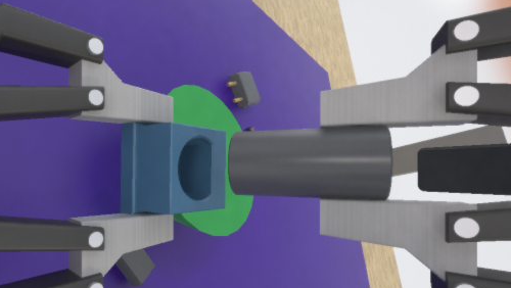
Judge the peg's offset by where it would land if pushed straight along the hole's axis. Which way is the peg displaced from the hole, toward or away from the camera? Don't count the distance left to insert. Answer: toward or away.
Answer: away
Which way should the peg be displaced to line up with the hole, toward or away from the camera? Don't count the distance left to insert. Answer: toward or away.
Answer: toward
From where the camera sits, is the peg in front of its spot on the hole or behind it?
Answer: behind
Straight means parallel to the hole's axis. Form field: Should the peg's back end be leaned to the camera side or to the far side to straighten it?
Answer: The back end should be leaned 20.1° to the camera side.
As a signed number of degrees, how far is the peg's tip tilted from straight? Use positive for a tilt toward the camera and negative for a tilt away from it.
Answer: +20.1°
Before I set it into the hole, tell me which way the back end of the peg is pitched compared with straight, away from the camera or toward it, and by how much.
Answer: Away from the camera by 20.1°
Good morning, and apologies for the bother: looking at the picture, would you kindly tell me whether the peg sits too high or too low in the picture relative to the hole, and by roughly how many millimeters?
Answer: Too high, by 2 mm
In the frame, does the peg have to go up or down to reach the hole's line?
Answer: It has to go down in the frame.
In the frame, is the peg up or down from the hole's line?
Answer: It's up from the line in the frame.
